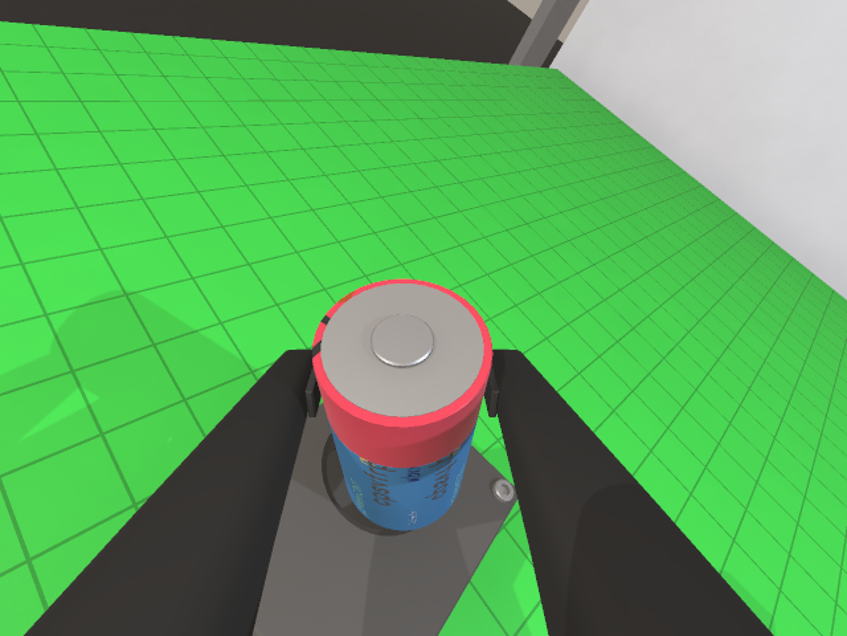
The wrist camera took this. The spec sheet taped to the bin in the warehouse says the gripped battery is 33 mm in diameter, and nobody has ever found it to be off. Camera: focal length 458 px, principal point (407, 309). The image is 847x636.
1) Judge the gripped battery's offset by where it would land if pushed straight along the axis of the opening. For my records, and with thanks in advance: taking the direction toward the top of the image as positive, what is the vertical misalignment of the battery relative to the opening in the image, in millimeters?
-2.2 mm
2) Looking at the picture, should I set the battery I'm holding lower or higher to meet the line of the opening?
higher
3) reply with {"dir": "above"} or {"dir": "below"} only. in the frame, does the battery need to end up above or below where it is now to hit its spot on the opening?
{"dir": "above"}
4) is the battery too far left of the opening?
no
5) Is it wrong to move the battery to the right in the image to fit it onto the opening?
Yes
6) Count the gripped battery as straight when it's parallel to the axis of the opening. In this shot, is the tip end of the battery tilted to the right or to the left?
It's tilted to the right.
